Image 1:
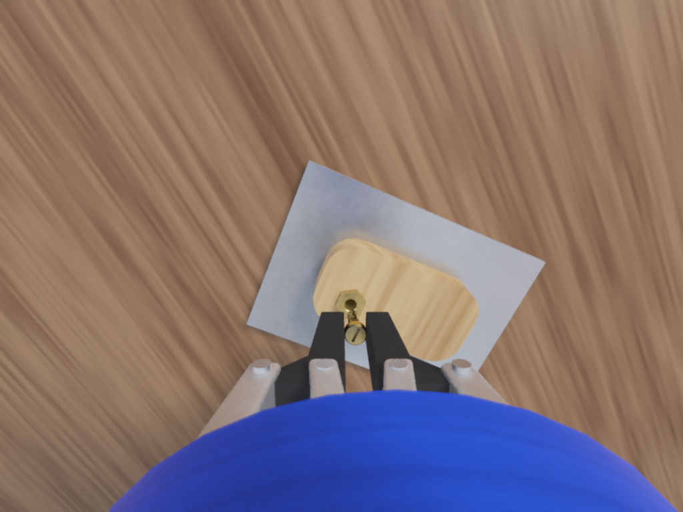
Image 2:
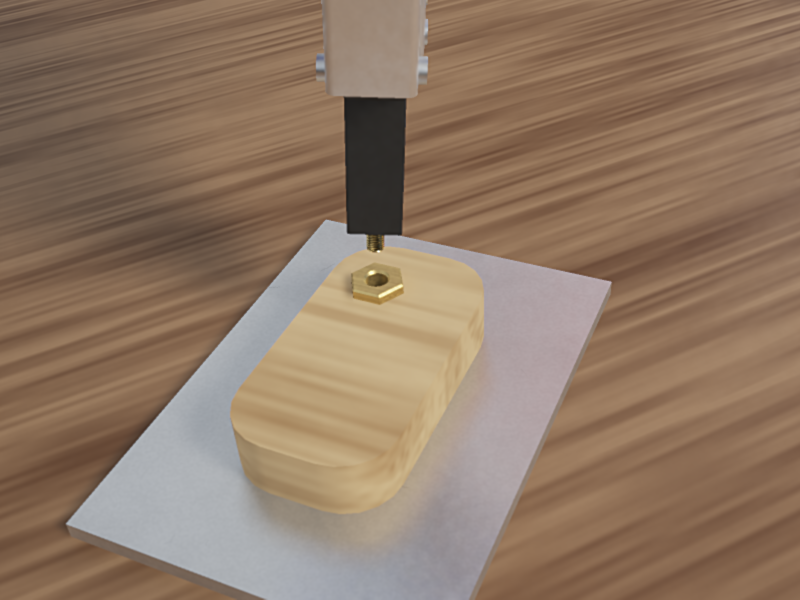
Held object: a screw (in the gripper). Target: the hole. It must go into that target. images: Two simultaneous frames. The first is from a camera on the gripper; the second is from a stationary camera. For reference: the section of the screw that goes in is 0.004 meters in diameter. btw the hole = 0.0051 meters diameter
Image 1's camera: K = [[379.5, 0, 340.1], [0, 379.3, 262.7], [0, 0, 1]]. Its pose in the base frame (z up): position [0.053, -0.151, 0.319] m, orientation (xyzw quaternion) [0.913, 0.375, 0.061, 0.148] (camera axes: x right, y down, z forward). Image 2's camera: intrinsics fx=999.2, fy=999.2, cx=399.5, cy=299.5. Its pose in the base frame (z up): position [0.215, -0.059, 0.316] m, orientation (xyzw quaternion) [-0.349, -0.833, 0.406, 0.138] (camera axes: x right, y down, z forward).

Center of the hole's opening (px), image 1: (350, 305)
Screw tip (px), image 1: (352, 314)
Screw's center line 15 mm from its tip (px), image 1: (355, 330)
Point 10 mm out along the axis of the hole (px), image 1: (351, 316)
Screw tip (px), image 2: (375, 247)
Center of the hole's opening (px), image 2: (376, 278)
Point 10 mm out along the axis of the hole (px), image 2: (373, 242)
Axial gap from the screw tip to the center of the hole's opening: 9.0 mm
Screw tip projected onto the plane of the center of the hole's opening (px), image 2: (378, 279)
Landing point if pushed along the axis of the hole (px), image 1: (351, 304)
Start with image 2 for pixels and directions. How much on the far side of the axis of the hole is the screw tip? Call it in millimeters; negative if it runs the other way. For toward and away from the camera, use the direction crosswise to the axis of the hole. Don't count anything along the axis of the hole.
-0.6
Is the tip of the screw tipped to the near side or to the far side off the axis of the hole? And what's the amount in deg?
Far side, 1.7°
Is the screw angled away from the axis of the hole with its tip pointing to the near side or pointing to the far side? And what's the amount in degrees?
Far side, 1.7°
